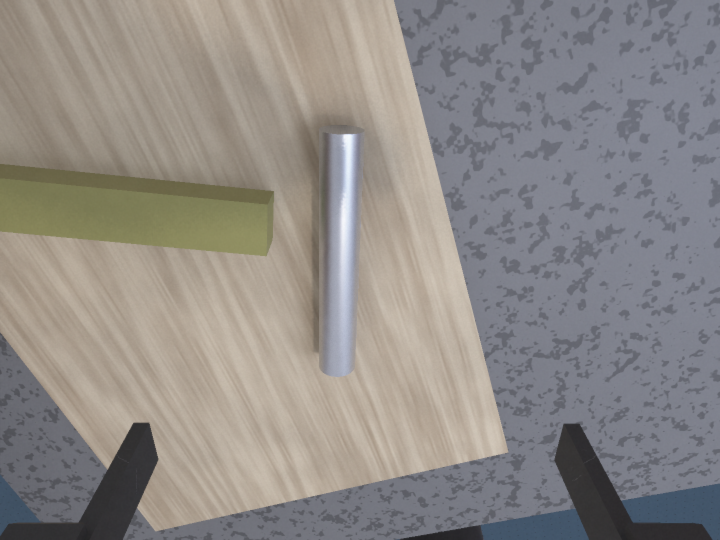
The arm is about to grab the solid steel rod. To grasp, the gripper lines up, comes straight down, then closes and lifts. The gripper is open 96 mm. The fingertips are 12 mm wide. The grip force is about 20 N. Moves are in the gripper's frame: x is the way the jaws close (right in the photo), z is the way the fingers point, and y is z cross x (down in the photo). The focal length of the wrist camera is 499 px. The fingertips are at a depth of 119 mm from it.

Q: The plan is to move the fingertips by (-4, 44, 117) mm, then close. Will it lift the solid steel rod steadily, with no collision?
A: Yes.
